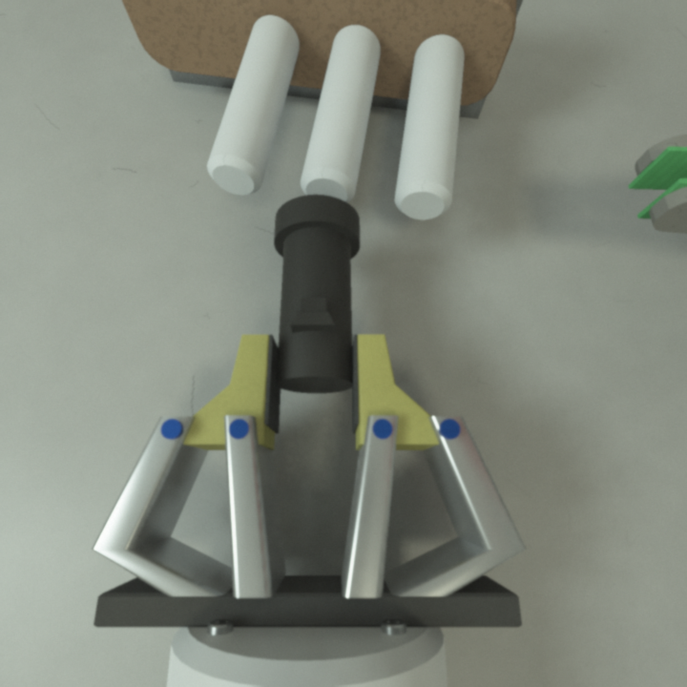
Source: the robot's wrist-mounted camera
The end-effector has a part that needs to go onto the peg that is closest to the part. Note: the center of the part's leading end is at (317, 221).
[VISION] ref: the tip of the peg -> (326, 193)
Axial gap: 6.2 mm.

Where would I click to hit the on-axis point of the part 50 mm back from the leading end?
(314, 382)

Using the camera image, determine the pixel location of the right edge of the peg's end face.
(347, 198)

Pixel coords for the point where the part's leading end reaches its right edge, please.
(358, 225)

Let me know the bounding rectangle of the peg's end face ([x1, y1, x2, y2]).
[305, 178, 347, 207]

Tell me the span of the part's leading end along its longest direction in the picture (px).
84 px

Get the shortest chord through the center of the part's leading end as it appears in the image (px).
50 px

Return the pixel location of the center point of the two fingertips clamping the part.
(315, 346)

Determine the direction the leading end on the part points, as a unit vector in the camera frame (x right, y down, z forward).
[0.00, -0.95, 0.32]

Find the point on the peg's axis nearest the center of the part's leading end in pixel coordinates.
(322, 210)

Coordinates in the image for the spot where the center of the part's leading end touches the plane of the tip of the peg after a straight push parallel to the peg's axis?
(321, 204)

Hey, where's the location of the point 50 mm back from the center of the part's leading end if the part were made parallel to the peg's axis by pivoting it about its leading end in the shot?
(284, 379)

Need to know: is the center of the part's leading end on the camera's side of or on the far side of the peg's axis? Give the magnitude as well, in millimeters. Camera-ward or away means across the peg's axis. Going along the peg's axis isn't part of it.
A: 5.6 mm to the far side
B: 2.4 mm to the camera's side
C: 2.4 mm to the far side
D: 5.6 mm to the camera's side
A

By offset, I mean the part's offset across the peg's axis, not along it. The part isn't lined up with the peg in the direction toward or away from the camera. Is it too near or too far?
Too far

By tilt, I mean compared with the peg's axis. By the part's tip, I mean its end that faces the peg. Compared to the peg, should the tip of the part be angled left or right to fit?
Right.

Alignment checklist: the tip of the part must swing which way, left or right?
right

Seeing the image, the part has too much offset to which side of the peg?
The left

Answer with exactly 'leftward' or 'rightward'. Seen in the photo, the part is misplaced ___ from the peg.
leftward
